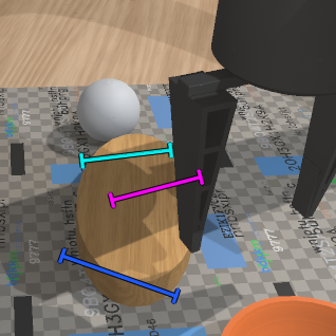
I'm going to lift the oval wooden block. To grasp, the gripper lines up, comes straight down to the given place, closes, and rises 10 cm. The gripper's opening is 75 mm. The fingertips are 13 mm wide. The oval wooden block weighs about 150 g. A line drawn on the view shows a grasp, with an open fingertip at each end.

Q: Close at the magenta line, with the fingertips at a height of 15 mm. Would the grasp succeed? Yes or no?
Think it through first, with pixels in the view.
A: Open fingertips: (111, 200) and (200, 177)
Way in: a finger hits the oval wooden block at (108, 188).
Answer: No
